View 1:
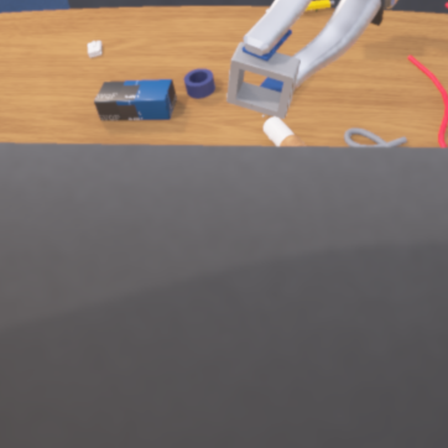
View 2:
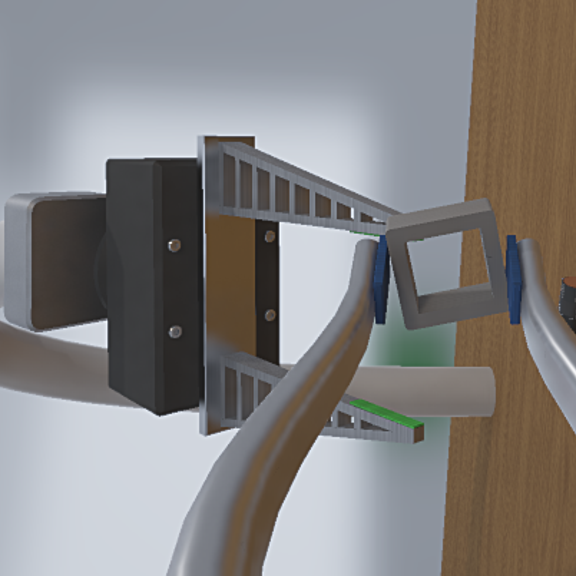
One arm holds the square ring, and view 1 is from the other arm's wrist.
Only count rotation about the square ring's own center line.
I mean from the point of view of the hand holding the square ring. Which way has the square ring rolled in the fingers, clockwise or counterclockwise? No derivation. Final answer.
counterclockwise

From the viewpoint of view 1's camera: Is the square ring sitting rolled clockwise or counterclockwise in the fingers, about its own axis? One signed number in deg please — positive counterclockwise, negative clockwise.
-11

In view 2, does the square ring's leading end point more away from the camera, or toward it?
away
